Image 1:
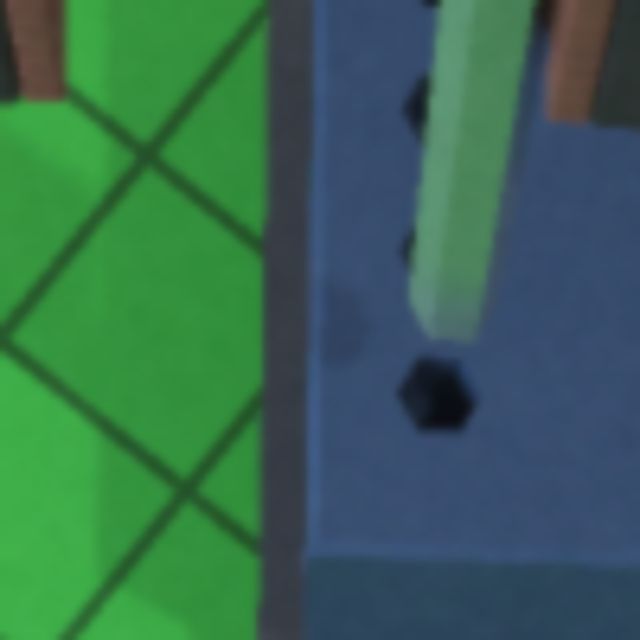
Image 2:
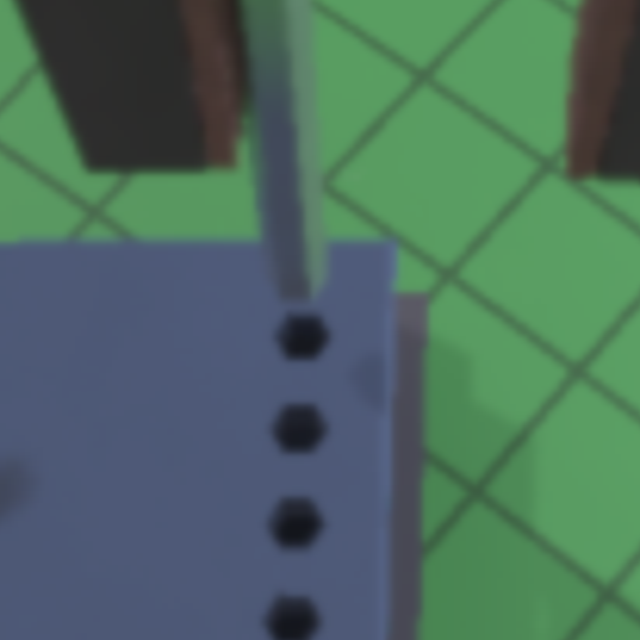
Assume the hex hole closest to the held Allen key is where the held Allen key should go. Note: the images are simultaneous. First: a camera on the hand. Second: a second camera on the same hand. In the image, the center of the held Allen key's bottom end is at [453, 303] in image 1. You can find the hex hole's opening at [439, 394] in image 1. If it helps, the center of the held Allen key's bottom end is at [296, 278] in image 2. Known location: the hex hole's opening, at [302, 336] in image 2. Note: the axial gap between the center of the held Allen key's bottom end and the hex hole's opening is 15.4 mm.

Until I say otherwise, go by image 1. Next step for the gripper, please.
It's lined up and straight, so slide it straight in.
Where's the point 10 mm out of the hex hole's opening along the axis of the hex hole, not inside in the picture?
[448, 337]
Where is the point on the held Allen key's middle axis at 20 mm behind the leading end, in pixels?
[474, 159]
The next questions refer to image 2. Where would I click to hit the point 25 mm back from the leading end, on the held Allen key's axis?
[285, 162]
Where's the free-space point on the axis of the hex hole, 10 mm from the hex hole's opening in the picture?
[298, 299]
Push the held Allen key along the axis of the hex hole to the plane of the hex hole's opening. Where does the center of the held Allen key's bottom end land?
[302, 336]
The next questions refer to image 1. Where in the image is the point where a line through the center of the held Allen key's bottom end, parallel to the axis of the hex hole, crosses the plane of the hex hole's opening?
[439, 394]
